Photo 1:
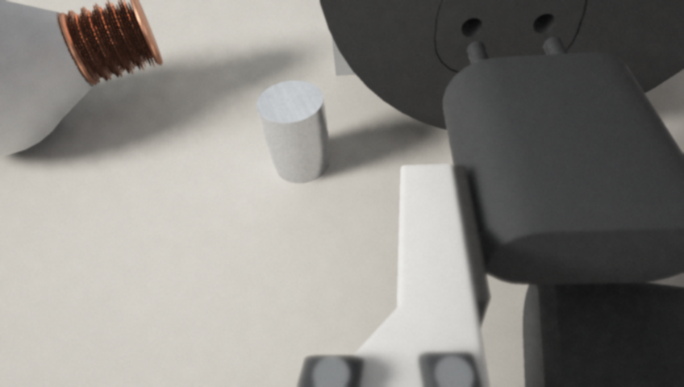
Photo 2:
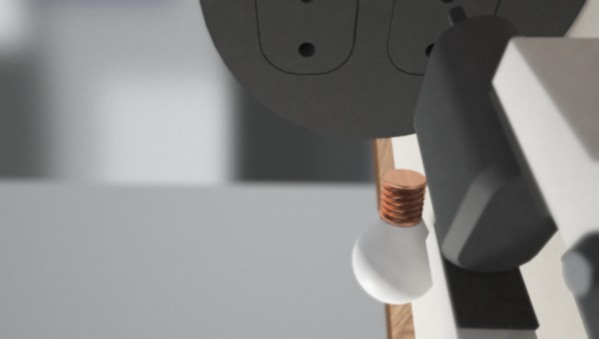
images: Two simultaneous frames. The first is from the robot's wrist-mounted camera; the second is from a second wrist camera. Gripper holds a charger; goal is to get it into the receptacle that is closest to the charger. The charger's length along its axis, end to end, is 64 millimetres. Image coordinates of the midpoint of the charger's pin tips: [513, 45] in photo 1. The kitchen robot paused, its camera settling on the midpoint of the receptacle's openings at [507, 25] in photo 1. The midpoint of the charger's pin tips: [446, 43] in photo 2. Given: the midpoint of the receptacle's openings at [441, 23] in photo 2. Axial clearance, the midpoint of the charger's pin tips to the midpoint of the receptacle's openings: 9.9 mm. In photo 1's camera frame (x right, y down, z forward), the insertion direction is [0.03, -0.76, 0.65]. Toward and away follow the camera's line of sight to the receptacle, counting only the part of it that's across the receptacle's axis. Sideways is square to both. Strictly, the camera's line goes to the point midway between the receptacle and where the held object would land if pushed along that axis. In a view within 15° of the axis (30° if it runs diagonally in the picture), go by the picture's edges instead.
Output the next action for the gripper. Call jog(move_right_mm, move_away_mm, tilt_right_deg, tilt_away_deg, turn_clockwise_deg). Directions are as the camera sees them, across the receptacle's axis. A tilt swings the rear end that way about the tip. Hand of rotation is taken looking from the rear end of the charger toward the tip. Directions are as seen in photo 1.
jog(0.4, 0.4, 0, 0, 0)
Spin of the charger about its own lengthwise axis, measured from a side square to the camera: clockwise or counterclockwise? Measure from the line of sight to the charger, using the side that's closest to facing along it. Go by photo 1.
clockwise
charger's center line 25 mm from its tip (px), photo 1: [537, 107]
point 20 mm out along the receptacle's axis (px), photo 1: [524, 69]
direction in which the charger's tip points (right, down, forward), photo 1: [0.02, -0.76, 0.65]
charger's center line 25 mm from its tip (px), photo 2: [466, 97]
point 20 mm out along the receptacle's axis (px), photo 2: [455, 61]
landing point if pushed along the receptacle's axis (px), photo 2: [440, 25]
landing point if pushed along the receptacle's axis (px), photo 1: [505, 25]
